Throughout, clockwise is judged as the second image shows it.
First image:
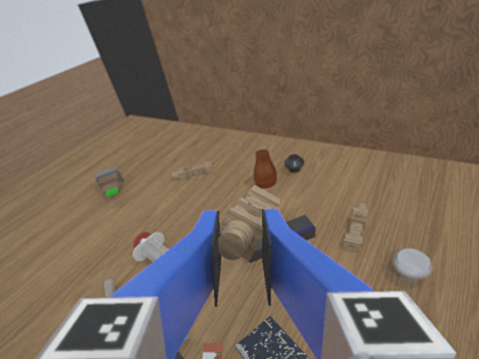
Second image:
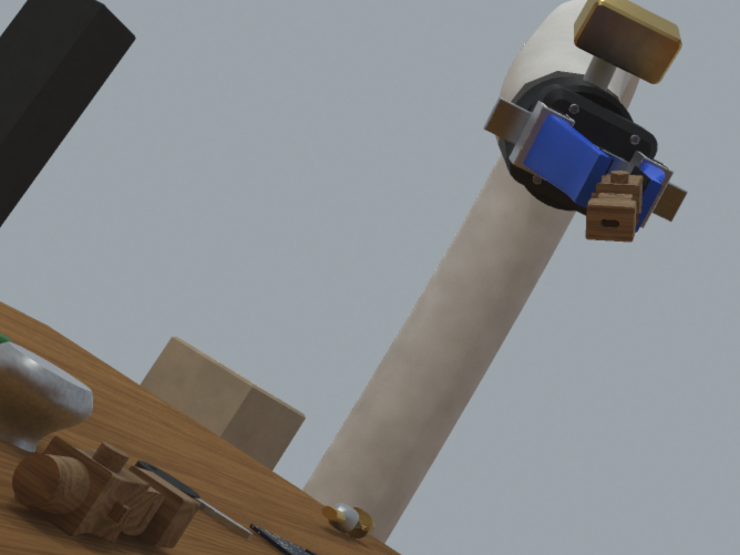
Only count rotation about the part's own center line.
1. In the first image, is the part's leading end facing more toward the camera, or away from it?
Away
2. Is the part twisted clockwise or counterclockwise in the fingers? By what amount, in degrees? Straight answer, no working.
Counterclockwise, 27 degrees
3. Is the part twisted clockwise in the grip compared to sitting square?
No
